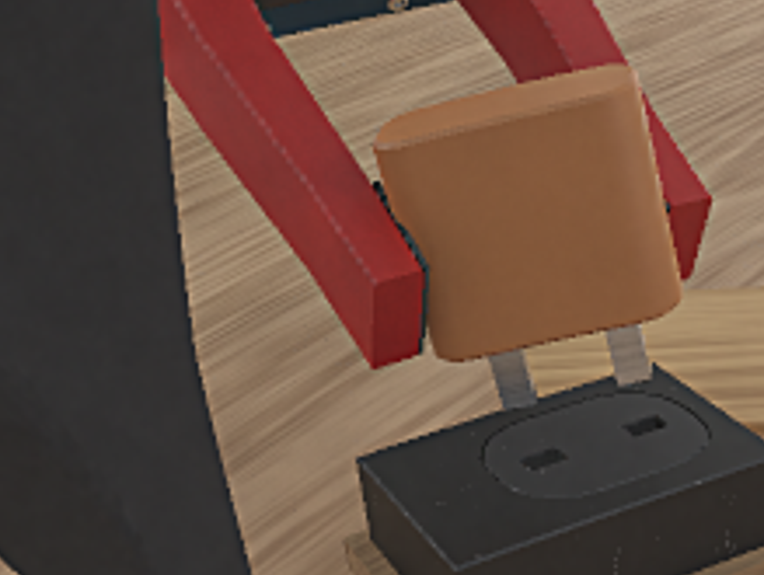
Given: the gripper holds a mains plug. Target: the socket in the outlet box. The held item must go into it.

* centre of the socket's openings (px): (595, 441)
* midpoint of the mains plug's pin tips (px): (577, 391)
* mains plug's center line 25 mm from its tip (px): (546, 271)
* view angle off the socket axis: 62 degrees
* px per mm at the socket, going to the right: 5.2
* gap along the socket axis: 11.0 mm
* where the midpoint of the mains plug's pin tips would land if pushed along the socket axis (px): (582, 443)
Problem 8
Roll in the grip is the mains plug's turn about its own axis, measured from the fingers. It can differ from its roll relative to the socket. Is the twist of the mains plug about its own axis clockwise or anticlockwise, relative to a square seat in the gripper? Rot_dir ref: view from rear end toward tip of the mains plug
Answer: clockwise
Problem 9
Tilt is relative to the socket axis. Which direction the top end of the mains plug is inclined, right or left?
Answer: It is inclined to the left.
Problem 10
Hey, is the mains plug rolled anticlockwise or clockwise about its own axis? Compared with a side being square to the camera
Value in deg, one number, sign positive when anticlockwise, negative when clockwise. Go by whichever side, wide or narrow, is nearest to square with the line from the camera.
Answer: -9
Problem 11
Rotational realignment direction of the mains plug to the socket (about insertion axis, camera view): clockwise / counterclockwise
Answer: counterclockwise
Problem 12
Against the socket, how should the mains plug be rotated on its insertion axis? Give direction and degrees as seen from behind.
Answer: Anticlockwise 30°
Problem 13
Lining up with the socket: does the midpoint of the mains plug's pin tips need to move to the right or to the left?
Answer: right
